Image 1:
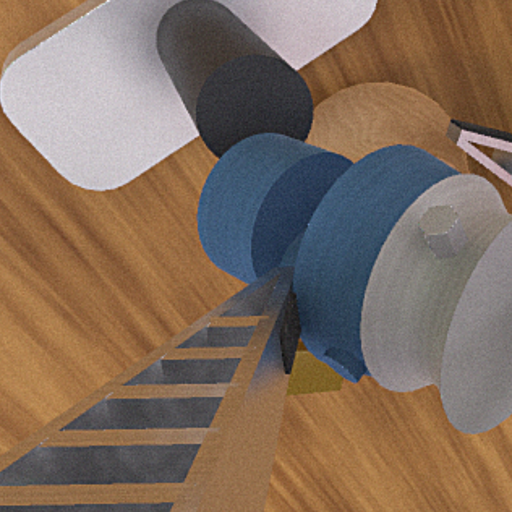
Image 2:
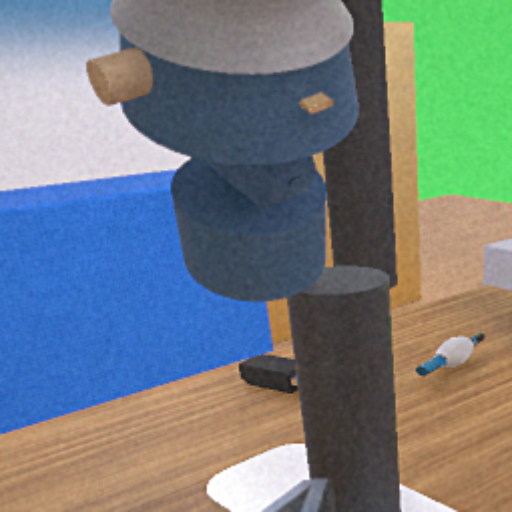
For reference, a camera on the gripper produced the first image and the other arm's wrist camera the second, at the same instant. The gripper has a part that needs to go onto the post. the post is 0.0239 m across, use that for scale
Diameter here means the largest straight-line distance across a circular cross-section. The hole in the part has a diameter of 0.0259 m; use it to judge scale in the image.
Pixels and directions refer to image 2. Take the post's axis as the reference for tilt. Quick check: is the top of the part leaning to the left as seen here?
No.
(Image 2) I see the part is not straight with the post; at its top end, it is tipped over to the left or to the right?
It is tipped to the right.
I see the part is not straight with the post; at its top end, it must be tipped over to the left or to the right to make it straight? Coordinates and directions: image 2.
It must be tipped to the left.
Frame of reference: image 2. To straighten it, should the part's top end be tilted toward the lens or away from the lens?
Away from the lens, 25 degrees.
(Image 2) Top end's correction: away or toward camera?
away
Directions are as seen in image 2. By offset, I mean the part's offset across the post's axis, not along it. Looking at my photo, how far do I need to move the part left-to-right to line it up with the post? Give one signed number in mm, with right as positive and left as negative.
+17 mm
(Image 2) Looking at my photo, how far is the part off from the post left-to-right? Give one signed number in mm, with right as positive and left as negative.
-17 mm
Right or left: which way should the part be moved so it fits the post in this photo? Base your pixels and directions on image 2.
right
